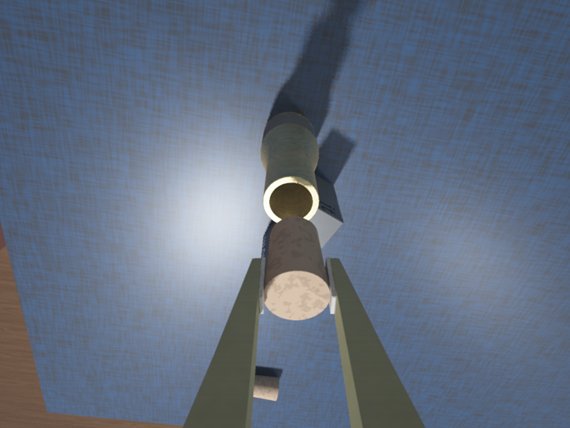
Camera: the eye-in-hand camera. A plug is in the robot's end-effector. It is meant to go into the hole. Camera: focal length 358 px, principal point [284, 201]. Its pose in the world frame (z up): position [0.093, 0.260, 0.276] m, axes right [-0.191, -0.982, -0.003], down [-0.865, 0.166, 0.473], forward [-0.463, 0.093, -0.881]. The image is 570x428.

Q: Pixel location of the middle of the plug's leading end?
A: [294, 236]
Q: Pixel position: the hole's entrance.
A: [291, 202]
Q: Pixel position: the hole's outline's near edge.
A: [290, 182]
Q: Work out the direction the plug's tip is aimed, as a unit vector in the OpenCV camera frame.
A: [0.00, -0.50, 0.87]
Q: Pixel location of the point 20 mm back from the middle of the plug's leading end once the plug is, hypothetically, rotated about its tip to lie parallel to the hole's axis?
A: [295, 264]
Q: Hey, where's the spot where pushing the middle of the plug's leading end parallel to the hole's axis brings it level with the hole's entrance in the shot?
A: [292, 203]
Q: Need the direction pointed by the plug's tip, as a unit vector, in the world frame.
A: [0.03, 0.00, -1.00]
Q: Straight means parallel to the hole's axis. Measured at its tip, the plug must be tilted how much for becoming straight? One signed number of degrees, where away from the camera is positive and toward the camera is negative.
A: +2°
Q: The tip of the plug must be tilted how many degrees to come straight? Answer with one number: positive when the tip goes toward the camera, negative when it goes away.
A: -2°
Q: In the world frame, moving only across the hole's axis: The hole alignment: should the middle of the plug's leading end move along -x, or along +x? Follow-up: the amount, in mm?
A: 1.0 mm +x
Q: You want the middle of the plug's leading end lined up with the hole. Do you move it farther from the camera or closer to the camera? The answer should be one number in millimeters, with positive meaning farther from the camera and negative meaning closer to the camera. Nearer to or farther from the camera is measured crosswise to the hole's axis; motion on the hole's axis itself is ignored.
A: -0.9
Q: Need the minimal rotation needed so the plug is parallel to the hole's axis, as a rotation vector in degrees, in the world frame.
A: [0, 2, 0]
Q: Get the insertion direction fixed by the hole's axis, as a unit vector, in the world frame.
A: [0.00, 0.00, -1.00]
